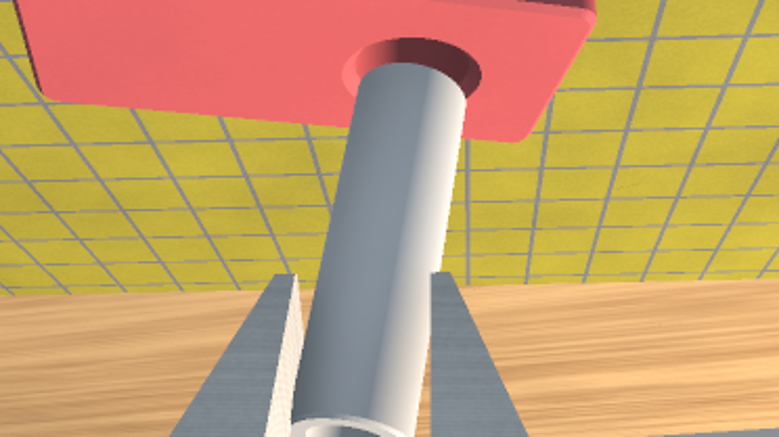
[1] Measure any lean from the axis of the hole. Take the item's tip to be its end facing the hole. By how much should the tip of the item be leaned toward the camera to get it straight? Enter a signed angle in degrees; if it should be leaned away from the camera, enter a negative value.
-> 7°

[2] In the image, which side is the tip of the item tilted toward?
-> Right

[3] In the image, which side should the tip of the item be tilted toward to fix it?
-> Left

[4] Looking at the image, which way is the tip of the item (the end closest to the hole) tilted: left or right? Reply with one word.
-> right

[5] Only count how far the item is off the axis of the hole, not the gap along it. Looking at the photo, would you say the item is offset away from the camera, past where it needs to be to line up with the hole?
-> No

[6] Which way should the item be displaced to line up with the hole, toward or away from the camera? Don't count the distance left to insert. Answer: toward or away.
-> away
